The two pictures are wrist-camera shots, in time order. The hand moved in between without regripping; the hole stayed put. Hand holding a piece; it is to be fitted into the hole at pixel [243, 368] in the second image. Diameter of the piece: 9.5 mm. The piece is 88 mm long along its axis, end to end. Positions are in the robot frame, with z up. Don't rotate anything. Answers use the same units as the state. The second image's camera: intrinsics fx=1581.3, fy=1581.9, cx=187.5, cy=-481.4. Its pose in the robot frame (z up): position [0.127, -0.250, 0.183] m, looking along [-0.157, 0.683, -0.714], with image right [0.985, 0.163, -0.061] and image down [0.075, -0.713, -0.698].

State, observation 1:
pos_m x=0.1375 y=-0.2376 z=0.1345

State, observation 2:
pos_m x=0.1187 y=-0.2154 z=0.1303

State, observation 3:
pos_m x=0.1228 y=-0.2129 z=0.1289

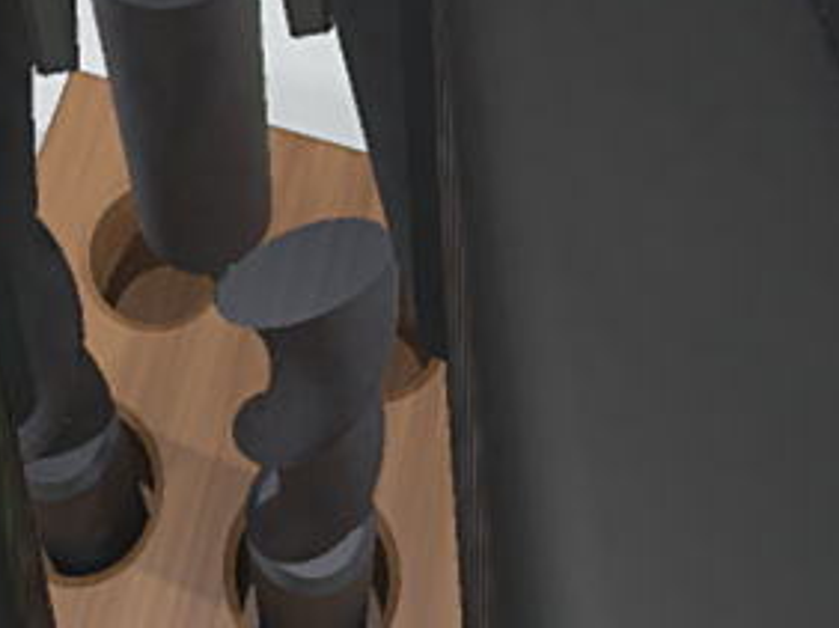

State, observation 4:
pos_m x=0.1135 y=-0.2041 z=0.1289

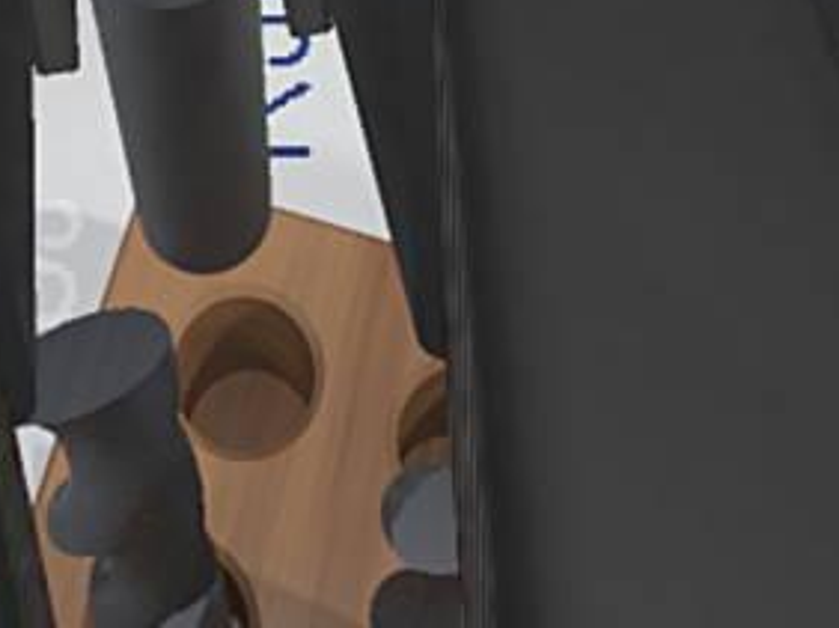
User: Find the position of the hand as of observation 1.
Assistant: x=0.1375 y=-0.2376 z=0.1345
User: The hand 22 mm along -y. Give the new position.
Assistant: x=0.1135 y=-0.2261 z=0.1289
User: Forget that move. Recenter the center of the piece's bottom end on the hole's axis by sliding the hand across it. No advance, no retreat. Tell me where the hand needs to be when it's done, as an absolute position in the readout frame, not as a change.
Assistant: x=0.1149 y=-0.2040 z=0.1289
